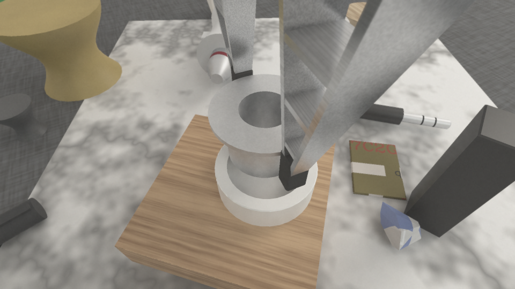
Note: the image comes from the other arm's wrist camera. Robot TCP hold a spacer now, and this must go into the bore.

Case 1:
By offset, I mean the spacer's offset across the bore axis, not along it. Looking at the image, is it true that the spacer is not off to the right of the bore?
Yes

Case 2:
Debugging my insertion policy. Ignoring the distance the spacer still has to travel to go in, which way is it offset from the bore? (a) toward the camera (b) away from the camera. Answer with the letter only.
b

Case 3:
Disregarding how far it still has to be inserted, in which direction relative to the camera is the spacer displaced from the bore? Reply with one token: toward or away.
away

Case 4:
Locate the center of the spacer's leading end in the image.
(264, 147)

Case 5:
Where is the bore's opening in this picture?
(266, 164)

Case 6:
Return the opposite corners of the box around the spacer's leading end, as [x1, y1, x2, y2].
[228, 122, 300, 177]

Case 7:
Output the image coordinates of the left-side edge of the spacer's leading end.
(228, 146)

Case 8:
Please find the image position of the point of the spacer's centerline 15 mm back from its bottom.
(264, 124)

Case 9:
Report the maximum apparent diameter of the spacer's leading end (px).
72

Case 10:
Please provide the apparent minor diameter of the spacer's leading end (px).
56

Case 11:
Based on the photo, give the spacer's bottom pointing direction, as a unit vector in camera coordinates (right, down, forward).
[0.01, 0.64, 0.77]

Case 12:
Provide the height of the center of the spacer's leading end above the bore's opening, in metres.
0.0044

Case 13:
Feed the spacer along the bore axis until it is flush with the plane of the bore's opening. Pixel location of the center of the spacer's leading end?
(264, 153)

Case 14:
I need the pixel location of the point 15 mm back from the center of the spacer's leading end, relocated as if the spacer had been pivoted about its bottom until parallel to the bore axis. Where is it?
(264, 124)
